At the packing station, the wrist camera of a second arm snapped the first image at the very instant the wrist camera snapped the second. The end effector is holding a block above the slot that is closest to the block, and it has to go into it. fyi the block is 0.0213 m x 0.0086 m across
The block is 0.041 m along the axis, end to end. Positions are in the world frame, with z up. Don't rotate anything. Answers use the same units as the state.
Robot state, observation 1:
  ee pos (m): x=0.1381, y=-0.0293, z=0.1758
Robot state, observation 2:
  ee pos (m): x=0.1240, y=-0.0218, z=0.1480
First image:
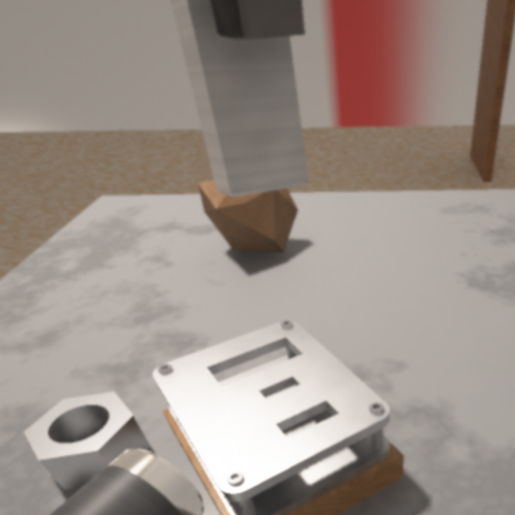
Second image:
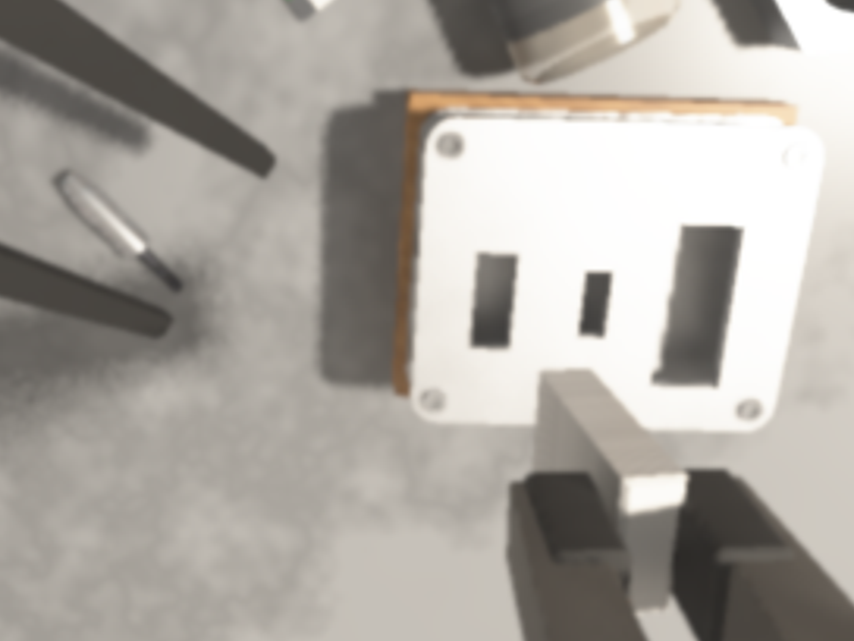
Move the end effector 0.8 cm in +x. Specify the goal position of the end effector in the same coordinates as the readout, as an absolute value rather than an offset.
x=0.1320, y=-0.0218, z=0.1480
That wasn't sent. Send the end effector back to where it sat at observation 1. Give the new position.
x=0.1381, y=-0.0293, z=0.1758
